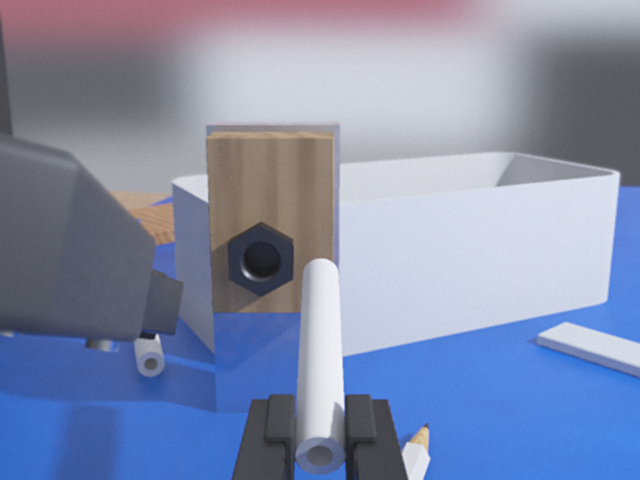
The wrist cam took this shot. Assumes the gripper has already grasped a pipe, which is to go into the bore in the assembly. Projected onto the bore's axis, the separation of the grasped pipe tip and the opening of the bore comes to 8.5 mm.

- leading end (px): (320, 274)
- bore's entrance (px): (260, 261)
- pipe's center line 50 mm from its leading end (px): (320, 363)
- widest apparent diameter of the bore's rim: 37 px
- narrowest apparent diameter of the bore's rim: 35 px
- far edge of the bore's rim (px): (258, 279)
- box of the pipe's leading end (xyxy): [303, 258, 338, 289]
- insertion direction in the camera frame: [0.00, -0.25, 0.97]
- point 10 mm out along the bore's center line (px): (258, 270)
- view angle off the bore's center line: 16.7°
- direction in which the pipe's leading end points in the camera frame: [0.00, -0.42, 0.91]
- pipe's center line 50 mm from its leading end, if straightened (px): (320, 331)
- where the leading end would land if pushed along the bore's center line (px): (320, 267)
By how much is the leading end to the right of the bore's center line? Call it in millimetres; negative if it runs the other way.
20.1
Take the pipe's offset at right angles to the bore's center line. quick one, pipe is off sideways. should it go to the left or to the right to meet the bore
to the left
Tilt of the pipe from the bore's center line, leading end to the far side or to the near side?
near side
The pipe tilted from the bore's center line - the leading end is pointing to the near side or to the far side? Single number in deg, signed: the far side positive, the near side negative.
-10.6
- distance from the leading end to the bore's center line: 20.1 mm
